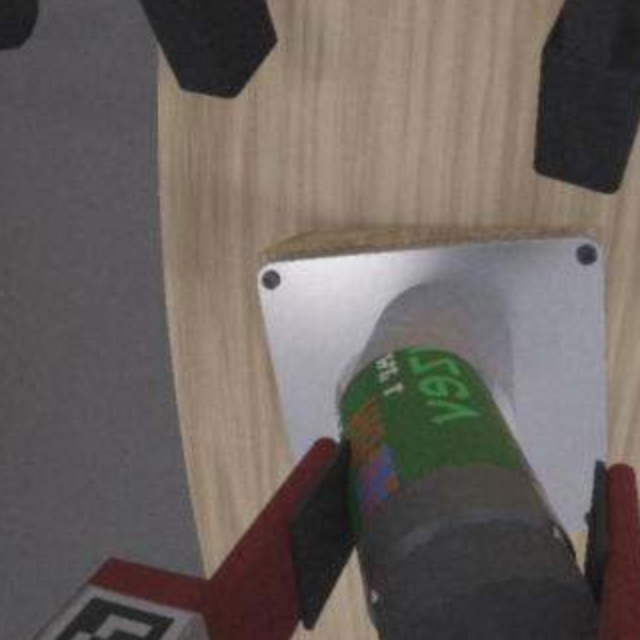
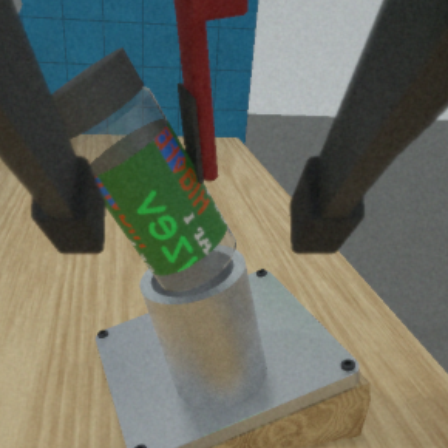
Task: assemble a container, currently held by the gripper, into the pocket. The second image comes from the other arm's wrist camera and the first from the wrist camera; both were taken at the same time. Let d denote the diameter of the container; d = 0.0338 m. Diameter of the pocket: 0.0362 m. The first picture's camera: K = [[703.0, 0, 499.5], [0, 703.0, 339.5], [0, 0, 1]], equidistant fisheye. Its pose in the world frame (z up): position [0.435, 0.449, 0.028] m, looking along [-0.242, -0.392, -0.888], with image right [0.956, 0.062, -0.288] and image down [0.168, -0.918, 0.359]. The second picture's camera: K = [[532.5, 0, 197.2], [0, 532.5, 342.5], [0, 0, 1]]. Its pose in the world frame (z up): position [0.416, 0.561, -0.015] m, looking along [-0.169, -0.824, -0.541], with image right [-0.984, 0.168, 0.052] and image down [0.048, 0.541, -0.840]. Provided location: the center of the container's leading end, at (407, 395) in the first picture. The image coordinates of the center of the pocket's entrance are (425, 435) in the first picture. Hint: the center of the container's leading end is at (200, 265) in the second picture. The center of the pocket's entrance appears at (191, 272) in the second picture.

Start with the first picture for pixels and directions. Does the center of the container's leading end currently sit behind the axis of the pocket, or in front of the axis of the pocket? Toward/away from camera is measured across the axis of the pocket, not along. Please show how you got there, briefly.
The first picture: leading end at (407, 395), pocket at (425, 435)
The second picture: leading end at (200, 265), pocket at (191, 272)
Let g be the gap along the axis, d the offset away from the first picture's camera, and s the offset to the right in the first picture
s ≈ -6.1 mm
In the first picture it looks -8.0 mm out along the axis: 0.49 g + 0.87 d + 0.03 s = -8.0
In the second picture it looks 1.6 mm out along the axis: 0.87 g + 0.49 d + 0.07 s = 1.6
Solving: g = 10.8 mm, d = -15.1 mm
So: In front
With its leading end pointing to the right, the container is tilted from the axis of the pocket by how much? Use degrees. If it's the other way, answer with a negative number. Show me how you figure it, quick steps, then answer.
Leading end at (407, 395)
50 mm back along its center line: (456, 539)
If it were straight, that would be at (373, 524)
The difference has a component of 83.9 px to the right
At about 6.0 px/mm, that's 83.9 / 6.0 = 14.0 mm
Its back end leans asin(14.0 / 50) = 16° that way, so its leading end points to the left
So: -16
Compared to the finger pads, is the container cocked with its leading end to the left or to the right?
Left
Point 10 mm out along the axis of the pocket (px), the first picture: (421, 455)
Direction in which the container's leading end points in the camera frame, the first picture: [-0.27, -0.42, 0.87]
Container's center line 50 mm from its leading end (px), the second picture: (128, 152)
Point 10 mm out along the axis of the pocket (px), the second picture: (186, 251)
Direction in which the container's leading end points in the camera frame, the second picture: [0.49, 0.69, 0.53]
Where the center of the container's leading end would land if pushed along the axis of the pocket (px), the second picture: (206, 288)
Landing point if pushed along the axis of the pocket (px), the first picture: (412, 377)
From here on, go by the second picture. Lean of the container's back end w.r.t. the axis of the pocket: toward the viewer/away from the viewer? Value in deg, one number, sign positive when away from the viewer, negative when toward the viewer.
3
